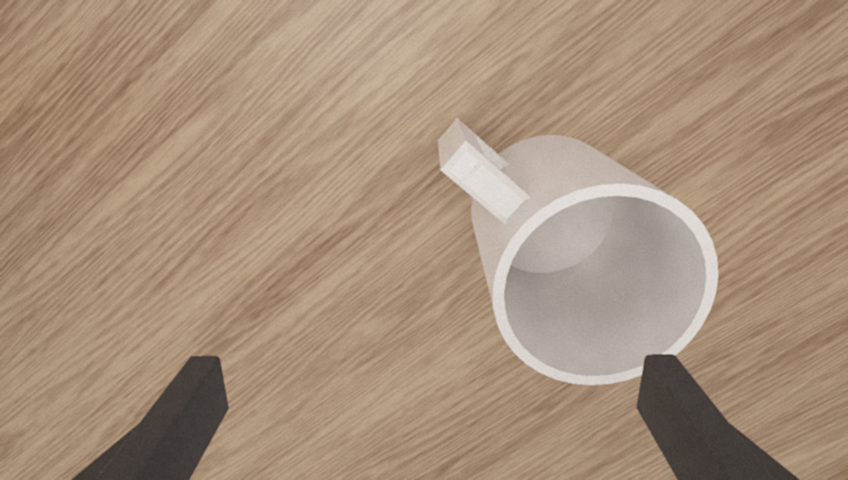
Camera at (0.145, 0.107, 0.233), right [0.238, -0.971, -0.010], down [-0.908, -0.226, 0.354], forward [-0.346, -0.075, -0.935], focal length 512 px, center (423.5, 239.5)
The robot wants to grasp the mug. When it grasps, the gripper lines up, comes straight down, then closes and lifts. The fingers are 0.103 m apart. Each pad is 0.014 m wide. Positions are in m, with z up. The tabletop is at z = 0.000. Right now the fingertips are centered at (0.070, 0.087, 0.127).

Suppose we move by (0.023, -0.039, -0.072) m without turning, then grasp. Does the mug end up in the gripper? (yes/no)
yes
